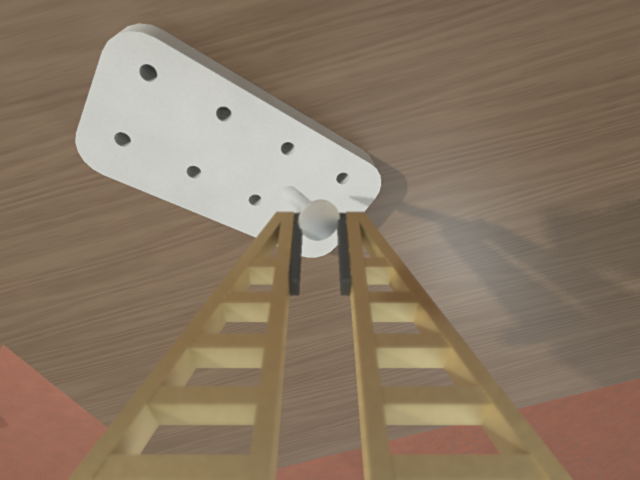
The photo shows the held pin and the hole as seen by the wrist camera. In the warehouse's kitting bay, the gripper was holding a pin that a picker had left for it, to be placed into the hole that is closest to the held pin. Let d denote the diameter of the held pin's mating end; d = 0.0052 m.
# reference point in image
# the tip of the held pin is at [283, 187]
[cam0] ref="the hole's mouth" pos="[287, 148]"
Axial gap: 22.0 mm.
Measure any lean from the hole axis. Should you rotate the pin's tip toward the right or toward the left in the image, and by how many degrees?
Toward the right, 14°
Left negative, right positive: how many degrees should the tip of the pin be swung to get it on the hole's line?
14°
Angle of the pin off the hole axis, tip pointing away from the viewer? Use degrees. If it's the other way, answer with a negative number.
14
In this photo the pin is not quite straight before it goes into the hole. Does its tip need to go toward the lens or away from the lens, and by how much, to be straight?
Toward the lens, 14°
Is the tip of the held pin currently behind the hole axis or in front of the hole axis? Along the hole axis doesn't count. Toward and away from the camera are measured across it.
behind
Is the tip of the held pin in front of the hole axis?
no
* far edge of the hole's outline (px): [288, 155]
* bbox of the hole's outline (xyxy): [280, 142, 294, 155]
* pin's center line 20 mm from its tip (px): [301, 204]
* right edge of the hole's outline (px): [294, 147]
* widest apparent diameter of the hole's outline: 14 px
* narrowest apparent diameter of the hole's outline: 13 px
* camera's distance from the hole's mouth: 15.4 cm
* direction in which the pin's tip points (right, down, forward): [-0.35, -0.36, 0.87]
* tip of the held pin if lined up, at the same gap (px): [292, 176]
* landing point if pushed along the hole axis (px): [280, 159]
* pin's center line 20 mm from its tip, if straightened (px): [288, 221]
